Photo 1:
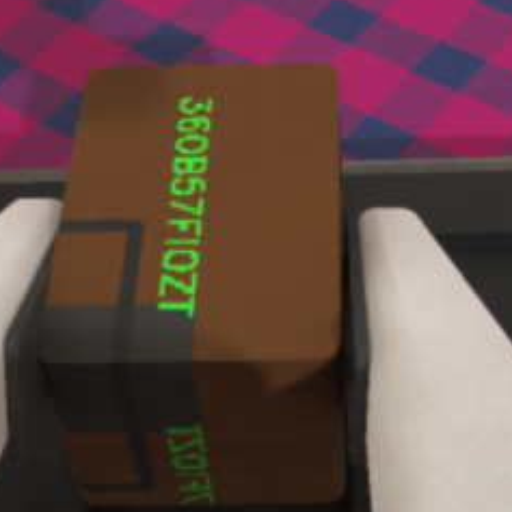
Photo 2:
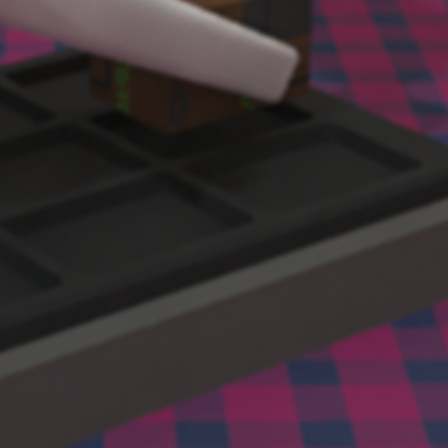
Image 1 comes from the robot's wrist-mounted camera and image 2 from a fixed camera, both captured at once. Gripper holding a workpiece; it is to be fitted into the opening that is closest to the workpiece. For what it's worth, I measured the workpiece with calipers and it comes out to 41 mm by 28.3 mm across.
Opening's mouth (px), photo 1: (226, 372)
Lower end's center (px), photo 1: (222, 347)
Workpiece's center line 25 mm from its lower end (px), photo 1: (201, 201)
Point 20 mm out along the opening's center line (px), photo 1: (209, 265)
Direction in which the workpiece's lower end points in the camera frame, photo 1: [0.03, 0.68, 0.73]
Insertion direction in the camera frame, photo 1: [0.04, 0.68, 0.73]
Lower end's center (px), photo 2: (200, 92)
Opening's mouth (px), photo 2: (201, 117)
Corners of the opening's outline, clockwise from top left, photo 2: (83, 118), (232, 77), (320, 116), (168, 161)
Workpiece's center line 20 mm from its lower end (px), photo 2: (201, 5)
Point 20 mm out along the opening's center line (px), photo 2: (203, 31)
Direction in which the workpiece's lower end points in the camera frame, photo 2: [-0.01, 0.97, 0.23]
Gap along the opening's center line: 6 mm
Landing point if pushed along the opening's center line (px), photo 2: (199, 118)
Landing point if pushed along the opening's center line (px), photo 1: (226, 377)
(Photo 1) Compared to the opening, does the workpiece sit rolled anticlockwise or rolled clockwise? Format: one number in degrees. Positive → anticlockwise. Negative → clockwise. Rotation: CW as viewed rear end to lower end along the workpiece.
0
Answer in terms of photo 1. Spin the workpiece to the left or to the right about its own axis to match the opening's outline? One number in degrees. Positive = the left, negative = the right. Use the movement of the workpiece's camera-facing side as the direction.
0
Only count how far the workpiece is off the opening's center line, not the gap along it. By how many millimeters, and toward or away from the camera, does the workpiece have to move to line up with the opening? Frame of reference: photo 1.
1 mm away from the camera.
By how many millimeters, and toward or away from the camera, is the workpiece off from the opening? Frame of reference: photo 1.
1 mm toward the camera.
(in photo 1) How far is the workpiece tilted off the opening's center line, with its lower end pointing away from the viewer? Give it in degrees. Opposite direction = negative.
0
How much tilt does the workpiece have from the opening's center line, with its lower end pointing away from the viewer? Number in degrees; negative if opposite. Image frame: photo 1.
0
